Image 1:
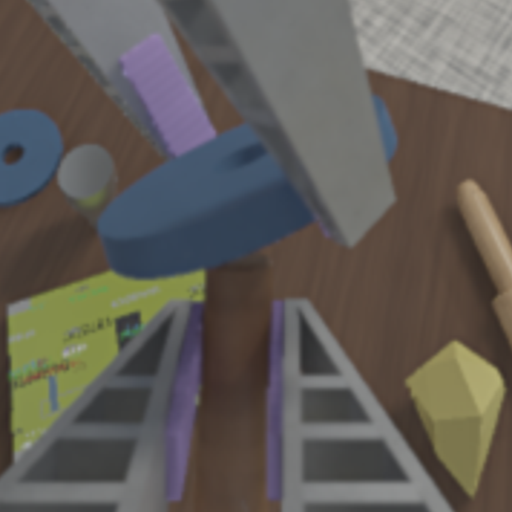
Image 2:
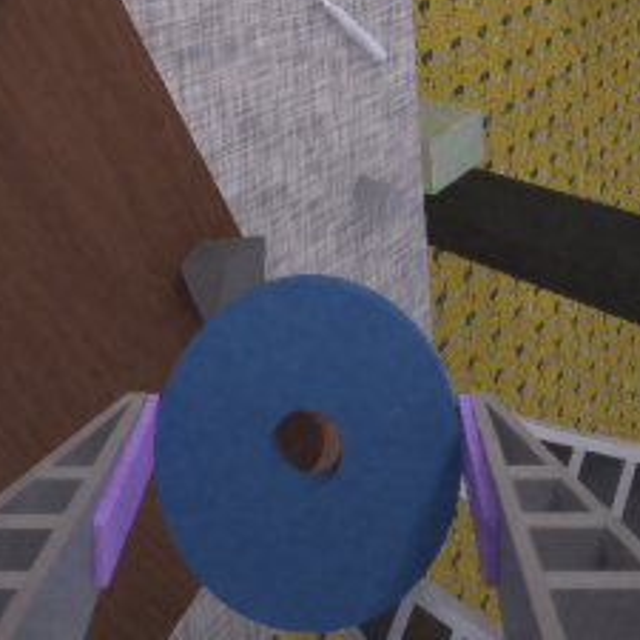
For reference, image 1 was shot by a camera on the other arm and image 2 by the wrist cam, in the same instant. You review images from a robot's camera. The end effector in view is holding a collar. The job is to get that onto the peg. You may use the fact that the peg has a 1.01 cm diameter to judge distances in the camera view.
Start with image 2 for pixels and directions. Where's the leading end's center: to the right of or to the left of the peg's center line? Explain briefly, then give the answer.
Leading end at [310, 433], peg at [292, 440]
Gap along the axis ≈ 9.0 mm
Pushed straight on, it lands at [315, 435]
Its miss has a component of 22.5 px to the right
Scale that way ≈ 6.26 px/mm
Offset = 22.5 / 6.26 = 3.6 mm
Final answer: Right
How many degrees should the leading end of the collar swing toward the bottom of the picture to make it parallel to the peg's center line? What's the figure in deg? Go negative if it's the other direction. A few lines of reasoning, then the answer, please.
Leading end at [310, 433]
10 mm back along its center line: [300, 466]
If it were straight, that would be at [304, 430]
The difference has a component of 36.0 px toward the bottom of the picture
At about 8.9 px/mm, that's 36.0 / 8.9 = 4.0 mm
Its back end leans asin(4.0 / 10) = 24° that way, so its leading end points toward the top of the picture
Final answer: 24
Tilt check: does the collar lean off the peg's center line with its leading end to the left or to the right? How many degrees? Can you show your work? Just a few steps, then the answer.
Leading end at [310, 433]
10 mm back along its center line: [300, 466]
If it were straight, that would be at [304, 430]
The difference has a component of 2.7 px to the left
At about 7.27 px/mm, that's 2.7 / 7.27 = 0.4 mm
Its back end leans asin(0.4 / 10) = 2° that way, so its leading end points to the right
Final answer: Right, 2 deg
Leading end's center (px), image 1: [256, 192]
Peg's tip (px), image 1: [239, 257]
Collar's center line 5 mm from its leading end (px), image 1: [245, 159]
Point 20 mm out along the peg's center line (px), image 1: [244, 111]
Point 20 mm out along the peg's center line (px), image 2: [276, 436]
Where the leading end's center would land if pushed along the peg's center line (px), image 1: [254, 262]
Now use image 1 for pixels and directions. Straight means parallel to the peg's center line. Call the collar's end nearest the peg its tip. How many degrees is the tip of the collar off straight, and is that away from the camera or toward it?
9°, away from the camera
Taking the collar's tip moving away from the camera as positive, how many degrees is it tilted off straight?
9°
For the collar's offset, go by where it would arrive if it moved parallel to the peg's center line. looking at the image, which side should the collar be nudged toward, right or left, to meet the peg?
left
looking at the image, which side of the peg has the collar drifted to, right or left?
right
